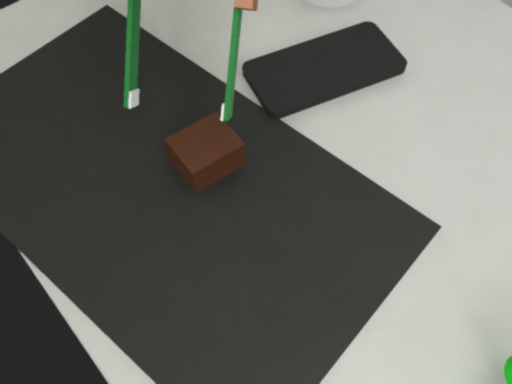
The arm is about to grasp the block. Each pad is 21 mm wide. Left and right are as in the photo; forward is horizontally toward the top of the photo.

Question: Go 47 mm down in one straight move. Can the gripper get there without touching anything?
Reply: No.
